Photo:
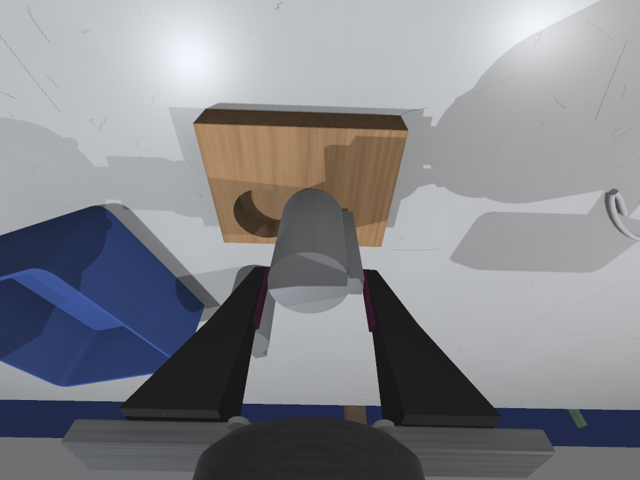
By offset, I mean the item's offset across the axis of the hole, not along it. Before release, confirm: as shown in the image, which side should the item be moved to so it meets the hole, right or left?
Left
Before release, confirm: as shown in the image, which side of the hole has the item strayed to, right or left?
Right
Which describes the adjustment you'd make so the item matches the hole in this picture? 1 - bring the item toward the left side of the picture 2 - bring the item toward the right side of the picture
1
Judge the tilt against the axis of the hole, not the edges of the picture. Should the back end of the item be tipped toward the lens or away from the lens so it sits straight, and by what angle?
Away from the lens, 7.8°
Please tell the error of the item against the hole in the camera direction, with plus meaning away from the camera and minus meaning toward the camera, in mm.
-7.3 mm
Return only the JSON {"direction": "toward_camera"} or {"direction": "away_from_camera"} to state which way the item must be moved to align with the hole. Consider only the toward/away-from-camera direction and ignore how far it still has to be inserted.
{"direction": "away_from_camera"}
